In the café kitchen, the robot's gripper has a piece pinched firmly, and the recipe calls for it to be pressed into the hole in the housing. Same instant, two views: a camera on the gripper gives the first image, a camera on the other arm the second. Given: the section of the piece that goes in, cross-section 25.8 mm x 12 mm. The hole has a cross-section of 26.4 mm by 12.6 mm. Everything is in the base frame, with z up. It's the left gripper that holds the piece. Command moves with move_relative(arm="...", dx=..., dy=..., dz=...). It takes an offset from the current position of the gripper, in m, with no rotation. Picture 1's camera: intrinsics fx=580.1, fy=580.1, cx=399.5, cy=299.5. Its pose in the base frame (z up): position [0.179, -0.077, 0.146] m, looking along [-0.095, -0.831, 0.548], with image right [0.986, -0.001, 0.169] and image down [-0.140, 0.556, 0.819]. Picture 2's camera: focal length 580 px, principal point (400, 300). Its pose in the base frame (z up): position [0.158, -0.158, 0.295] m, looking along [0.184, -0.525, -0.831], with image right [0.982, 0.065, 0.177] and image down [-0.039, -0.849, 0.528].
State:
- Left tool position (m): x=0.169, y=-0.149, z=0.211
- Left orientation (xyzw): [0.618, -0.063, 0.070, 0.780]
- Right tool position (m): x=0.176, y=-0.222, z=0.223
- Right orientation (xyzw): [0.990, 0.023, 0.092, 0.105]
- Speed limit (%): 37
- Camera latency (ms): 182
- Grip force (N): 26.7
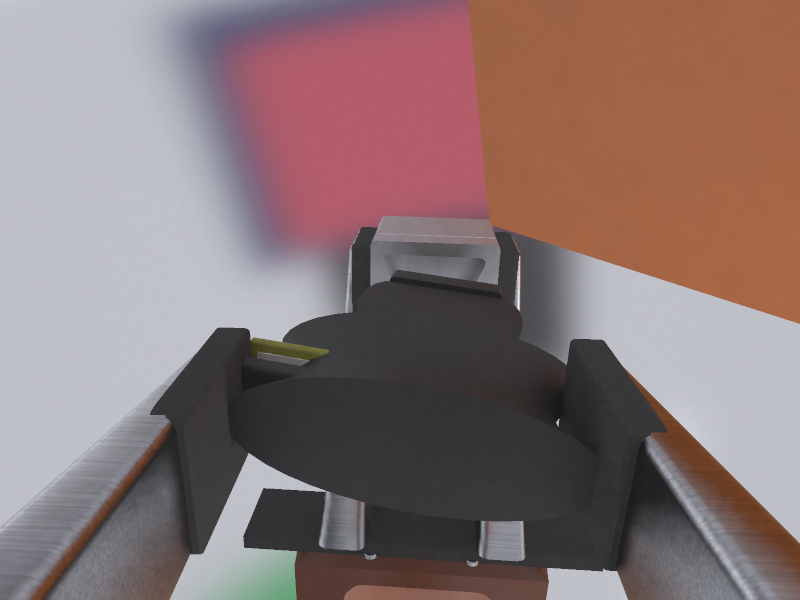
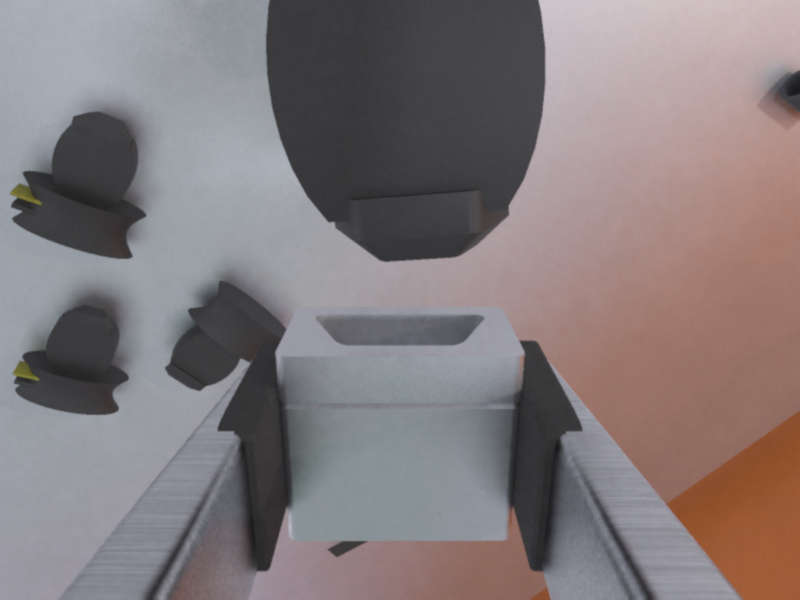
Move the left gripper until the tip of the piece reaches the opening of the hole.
move_relative(arm="left", dx=-0.003, dy=-0.012, dz=0.002)
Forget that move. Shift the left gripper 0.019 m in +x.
move_relative(arm="left", dx=0.019, dy=0.000, dz=0.000)
